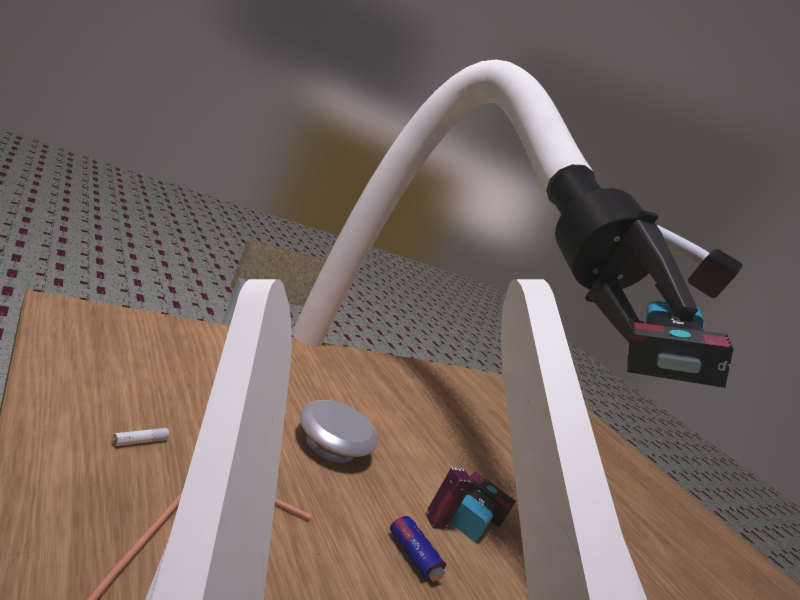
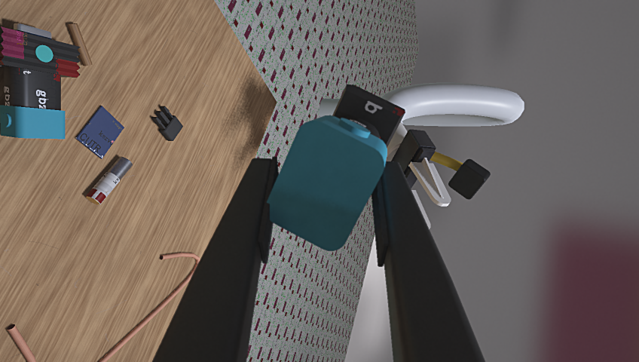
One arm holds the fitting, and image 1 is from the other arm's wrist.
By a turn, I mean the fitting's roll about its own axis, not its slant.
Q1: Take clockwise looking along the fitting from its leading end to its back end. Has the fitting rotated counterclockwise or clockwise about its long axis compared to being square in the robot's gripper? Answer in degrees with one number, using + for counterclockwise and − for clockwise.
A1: 23
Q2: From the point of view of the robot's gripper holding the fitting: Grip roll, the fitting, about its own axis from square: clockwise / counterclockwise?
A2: Clockwise
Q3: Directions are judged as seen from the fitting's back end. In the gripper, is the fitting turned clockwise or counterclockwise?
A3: Clockwise
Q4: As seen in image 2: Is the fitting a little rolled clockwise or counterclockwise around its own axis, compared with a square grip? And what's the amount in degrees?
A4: 23 deg clockwise
